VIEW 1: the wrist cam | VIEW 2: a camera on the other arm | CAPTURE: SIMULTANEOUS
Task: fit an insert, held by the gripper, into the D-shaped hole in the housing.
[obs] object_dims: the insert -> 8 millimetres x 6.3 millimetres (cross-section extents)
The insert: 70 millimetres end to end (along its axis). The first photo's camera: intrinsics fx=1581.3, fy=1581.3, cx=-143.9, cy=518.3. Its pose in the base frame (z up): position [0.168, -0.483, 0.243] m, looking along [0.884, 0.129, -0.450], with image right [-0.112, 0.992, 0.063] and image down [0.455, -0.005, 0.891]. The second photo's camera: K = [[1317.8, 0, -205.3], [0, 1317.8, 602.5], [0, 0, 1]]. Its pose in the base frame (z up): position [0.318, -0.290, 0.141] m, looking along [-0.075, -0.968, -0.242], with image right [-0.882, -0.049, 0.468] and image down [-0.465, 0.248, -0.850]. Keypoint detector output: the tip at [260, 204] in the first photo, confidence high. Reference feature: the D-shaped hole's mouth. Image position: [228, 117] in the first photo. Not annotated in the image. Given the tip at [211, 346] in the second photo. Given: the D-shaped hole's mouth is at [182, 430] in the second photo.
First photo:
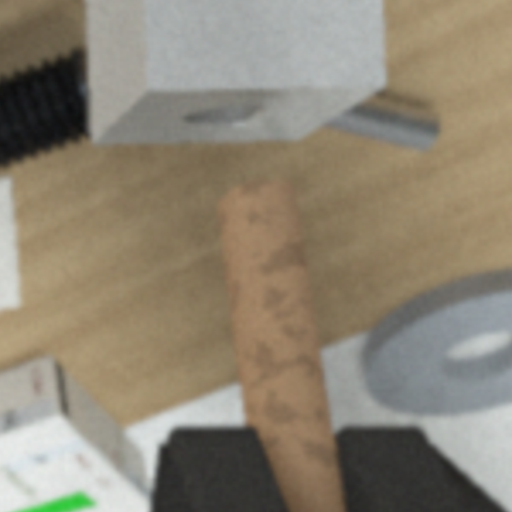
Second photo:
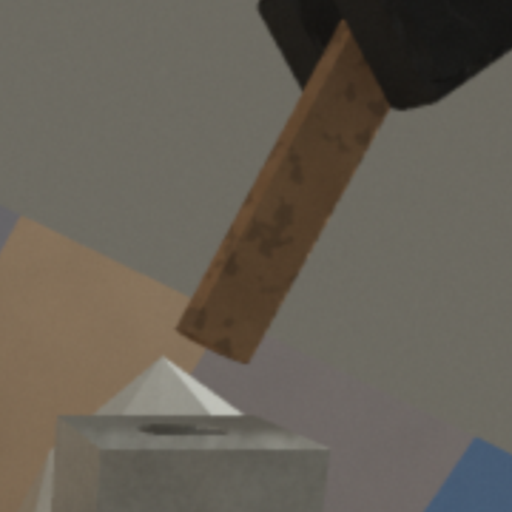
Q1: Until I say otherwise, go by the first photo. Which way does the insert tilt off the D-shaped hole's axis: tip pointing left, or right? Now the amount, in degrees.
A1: Left, 4.5°

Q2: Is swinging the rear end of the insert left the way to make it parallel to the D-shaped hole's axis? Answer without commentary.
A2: Yes

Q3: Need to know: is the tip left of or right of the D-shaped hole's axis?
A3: Right

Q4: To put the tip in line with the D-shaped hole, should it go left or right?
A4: Left

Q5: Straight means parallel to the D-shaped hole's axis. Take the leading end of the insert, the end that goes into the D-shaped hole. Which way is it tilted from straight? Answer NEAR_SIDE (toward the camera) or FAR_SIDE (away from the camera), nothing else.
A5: FAR_SIDE

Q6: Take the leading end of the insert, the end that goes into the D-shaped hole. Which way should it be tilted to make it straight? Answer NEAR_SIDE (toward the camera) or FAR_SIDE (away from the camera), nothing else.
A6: NEAR_SIDE
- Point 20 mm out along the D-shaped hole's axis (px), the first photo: [236, 324]
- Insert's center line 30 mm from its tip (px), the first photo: [299, 485]
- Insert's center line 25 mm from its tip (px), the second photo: [342, 107]
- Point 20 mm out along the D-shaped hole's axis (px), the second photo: [199, 228]
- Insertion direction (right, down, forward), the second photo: [0.00, 0.96, 0.29]
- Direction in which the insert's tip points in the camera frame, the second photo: [-0.44, 0.88, 0.19]
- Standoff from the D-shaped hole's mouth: 8.7 mm
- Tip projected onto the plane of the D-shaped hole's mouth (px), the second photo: [203, 433]
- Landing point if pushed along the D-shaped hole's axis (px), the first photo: [256, 112]

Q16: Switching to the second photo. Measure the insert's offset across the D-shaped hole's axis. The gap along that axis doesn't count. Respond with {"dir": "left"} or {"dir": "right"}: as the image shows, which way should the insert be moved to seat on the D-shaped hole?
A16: {"dir": "left"}

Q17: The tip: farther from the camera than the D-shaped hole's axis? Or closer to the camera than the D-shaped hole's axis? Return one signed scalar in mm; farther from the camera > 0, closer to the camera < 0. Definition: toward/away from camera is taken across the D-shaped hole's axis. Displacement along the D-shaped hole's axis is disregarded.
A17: -1.7

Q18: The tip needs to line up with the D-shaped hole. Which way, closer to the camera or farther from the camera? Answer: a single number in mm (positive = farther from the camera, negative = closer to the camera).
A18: 1.7
